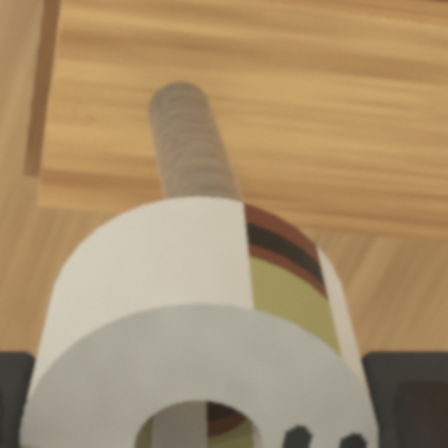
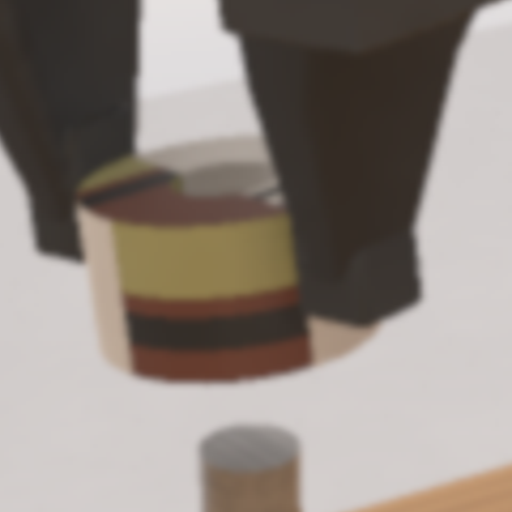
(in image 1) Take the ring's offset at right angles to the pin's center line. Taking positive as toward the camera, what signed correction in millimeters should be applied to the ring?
-6 mm

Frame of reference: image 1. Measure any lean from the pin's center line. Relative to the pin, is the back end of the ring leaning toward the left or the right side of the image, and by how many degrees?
Toward the left side, 7 degrees

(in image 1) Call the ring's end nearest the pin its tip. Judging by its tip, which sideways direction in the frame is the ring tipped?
Right

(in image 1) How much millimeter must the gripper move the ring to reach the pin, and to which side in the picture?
4 mm to the right

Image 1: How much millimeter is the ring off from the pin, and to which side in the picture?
4 mm to the left
